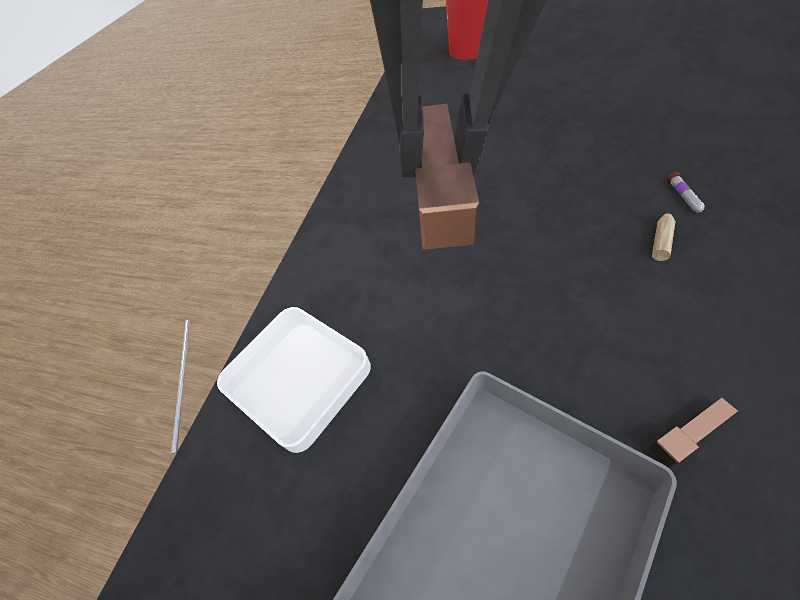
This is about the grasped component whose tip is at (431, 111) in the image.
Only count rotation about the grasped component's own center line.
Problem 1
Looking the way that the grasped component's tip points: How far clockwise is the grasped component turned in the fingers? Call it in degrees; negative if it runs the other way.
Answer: -5

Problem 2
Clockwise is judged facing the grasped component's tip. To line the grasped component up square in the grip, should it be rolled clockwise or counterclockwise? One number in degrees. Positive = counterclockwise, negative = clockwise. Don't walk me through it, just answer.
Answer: 5

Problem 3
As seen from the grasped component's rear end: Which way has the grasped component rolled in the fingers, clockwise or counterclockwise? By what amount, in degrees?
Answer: counterclockwise, 5 degrees
